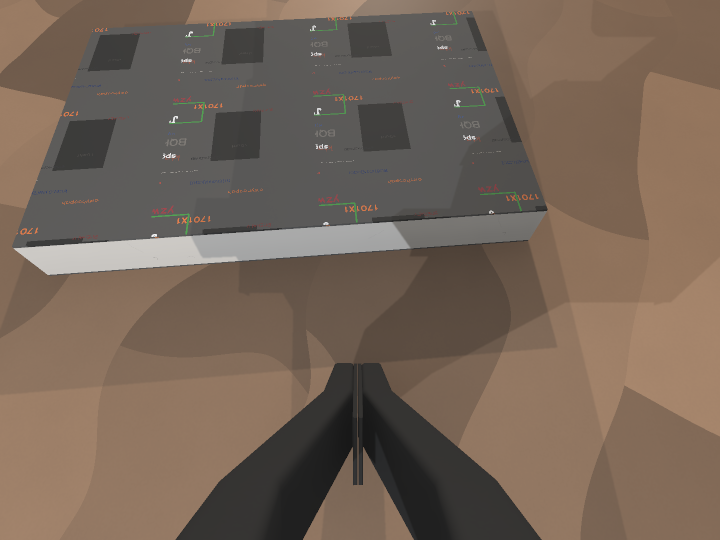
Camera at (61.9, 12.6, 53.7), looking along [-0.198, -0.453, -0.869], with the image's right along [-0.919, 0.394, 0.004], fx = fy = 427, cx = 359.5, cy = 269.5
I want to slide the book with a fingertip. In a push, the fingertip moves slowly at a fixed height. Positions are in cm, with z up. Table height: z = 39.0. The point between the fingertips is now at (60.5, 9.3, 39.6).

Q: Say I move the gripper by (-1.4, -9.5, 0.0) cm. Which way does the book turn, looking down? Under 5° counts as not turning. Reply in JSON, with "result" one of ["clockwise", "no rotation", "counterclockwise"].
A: {"result": "no rotation"}

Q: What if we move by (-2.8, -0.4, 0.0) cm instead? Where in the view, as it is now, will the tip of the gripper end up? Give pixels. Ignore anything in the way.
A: (427, 344)

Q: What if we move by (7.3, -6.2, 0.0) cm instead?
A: (103, 311)
